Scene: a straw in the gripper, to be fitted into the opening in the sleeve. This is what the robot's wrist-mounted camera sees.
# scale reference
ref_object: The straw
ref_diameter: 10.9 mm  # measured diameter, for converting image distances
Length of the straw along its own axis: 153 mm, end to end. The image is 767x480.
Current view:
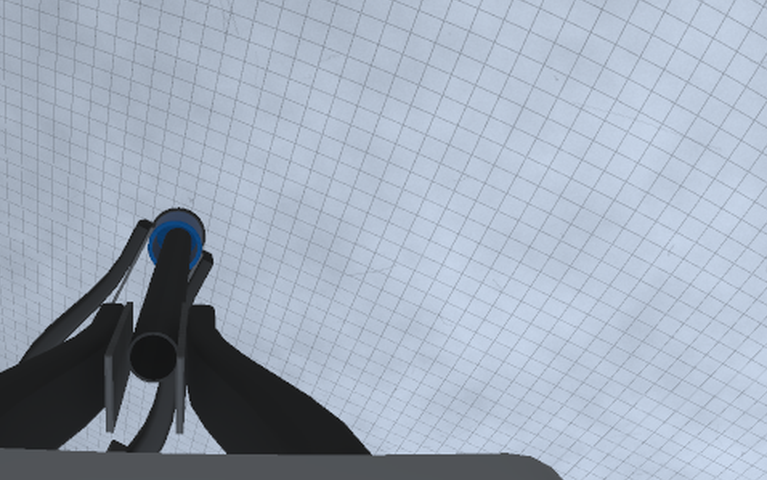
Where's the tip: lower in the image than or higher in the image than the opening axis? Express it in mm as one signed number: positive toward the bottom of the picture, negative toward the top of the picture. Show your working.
Tip at (177, 241), opening at (174, 247)
Gap along the axis ≈ 1.7 mm
Pushed straight in, it lands at (178, 240)
Its miss has a component of 6.6 px toward the top of the picture
Scale that way ≈ 2.51 px/mm
Offset = 6.6 / 2.51 = 2.6 mm
So: -2.6
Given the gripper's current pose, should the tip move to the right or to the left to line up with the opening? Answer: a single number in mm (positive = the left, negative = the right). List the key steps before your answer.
Tip at (177, 241), opening at (174, 247)
Gap along the axis ≈ 1.7 mm
Pushed straight in, it lands at (178, 240)
Its miss has a component of 3.4 px to the right
Scale that way ≈ 2.54 px/mm
Offset = 3.4 / 2.54 = 1.3 mm
So: 1.3
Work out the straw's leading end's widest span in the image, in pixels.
28 px
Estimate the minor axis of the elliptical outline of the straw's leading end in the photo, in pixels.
27 px
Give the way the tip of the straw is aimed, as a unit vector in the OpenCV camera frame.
[-0.03, -0.27, 0.96]
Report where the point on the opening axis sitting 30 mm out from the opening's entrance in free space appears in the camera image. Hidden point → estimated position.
(171, 260)
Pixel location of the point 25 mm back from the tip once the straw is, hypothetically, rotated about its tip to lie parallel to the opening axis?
(175, 252)
